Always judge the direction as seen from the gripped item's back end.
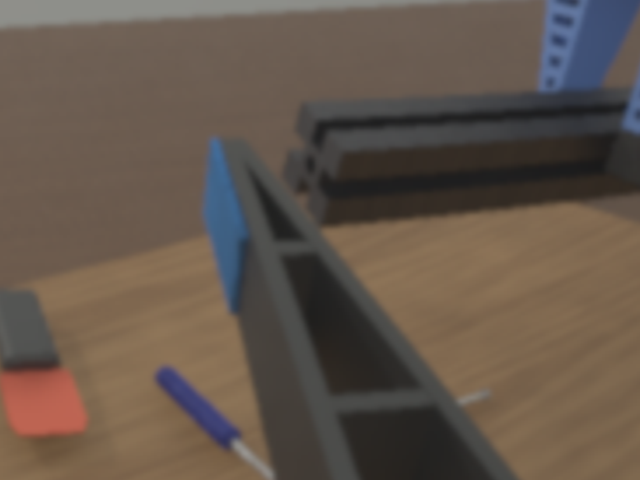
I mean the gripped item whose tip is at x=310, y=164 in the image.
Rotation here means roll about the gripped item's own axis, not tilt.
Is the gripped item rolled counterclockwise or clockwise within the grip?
counterclockwise
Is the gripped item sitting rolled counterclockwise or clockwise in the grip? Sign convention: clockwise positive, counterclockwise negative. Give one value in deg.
-16.5
